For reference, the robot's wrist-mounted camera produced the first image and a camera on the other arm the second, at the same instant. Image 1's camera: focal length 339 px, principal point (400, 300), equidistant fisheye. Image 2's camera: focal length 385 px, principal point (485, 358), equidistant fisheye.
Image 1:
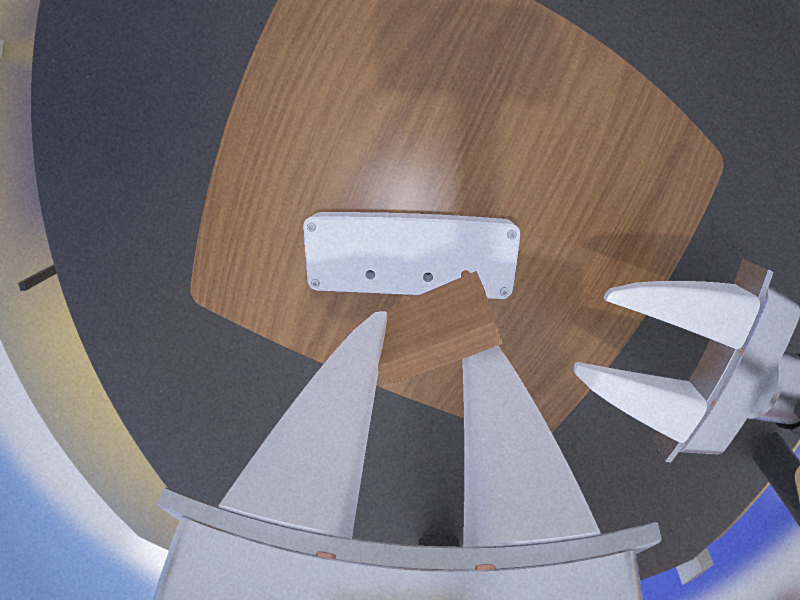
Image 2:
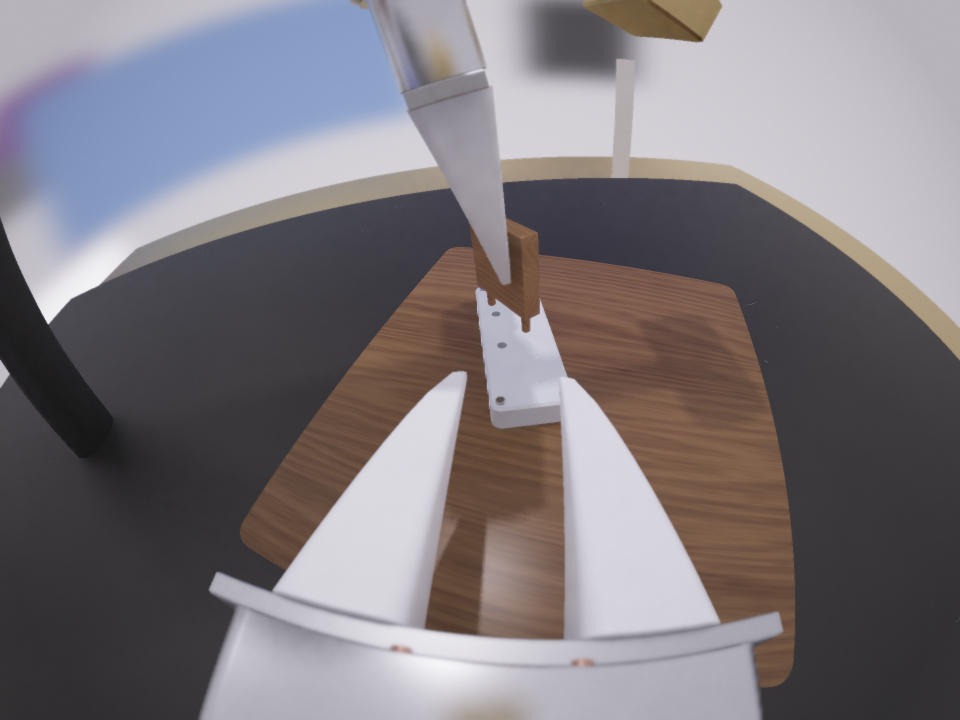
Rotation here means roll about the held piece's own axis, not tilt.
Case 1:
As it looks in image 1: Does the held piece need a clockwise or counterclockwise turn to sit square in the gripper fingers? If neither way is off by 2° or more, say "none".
Clockwise

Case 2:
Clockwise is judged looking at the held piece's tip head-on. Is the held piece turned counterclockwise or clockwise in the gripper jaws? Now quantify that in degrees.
28° clockwise

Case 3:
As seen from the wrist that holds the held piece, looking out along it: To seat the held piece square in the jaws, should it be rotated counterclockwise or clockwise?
Clockwise

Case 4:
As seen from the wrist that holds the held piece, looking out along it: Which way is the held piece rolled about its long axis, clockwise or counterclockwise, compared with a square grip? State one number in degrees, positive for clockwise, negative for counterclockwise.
-28

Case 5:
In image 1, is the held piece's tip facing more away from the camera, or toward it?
Away
